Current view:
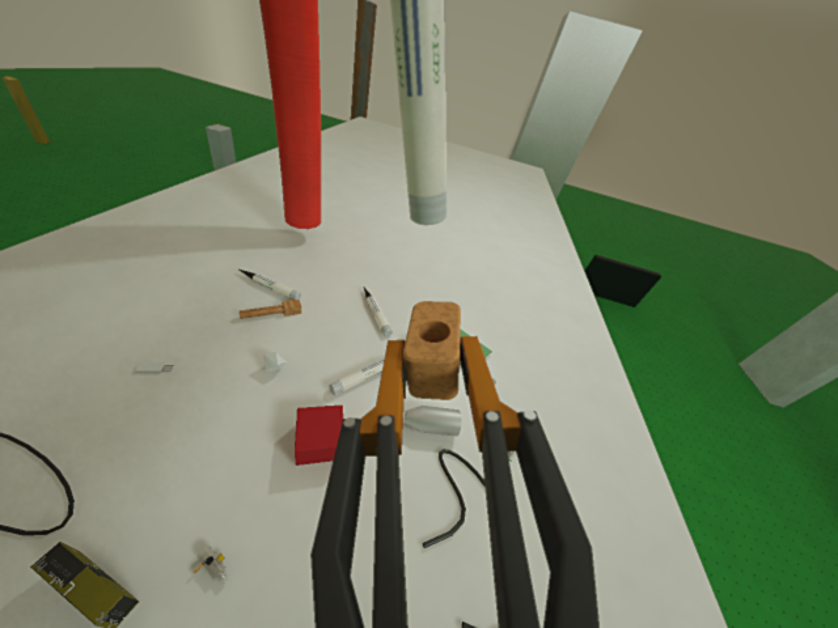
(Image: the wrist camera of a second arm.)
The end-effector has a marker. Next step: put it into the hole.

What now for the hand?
It's lined up and straight, so slide it straight in.

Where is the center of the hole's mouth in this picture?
(434, 331)

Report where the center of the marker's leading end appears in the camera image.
(428, 218)

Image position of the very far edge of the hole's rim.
(433, 320)

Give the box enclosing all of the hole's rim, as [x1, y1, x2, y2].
[418, 320, 450, 342]

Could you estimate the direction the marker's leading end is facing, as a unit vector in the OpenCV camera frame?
[0.08, 0.77, 0.64]

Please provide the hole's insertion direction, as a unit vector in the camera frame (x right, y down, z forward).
[0.08, 0.77, 0.64]

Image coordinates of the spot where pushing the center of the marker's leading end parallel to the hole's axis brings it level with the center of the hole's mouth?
(434, 331)

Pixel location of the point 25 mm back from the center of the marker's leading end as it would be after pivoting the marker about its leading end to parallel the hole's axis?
(425, 152)

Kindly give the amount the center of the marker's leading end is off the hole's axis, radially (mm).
0.0

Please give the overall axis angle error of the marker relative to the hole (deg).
0
